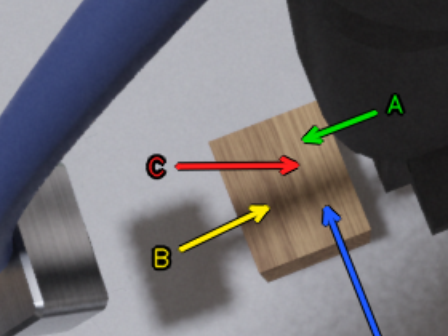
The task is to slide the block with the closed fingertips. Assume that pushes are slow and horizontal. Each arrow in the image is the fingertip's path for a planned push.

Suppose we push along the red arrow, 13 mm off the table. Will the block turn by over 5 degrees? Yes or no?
Yes
